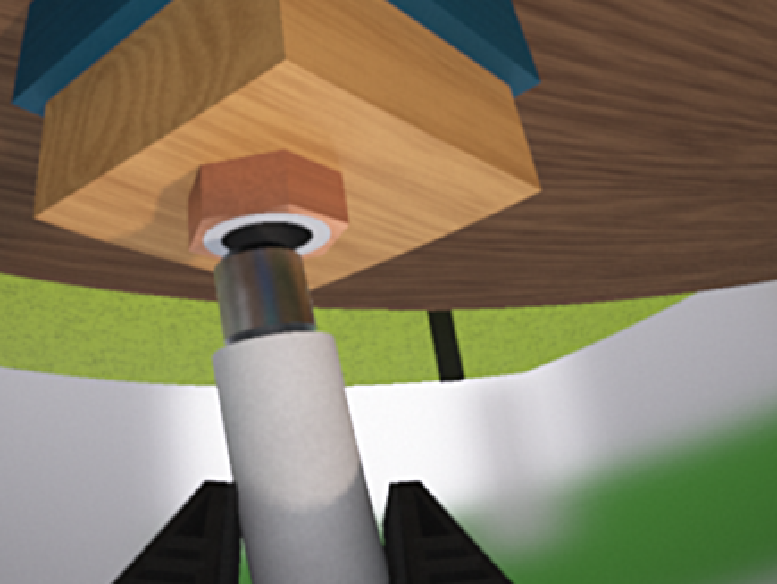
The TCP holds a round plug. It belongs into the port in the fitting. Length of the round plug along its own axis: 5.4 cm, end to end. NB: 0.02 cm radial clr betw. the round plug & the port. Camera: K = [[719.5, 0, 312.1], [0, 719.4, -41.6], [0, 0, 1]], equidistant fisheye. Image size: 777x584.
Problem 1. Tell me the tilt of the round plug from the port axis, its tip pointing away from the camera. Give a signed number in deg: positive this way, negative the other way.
0
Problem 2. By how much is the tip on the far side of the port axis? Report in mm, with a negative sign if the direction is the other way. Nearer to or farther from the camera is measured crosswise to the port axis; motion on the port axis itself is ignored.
+1.0
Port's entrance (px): [267, 239]
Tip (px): [256, 253]
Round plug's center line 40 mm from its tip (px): [312, 541]
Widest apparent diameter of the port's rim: 92 px
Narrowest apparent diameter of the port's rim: 34 px
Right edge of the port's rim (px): [313, 235]
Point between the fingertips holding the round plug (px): [312, 505]
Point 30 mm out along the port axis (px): [287, 455]
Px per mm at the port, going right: 7.3
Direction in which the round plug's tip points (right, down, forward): [-0.19, -0.71, 0.68]
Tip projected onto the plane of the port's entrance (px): [255, 242]
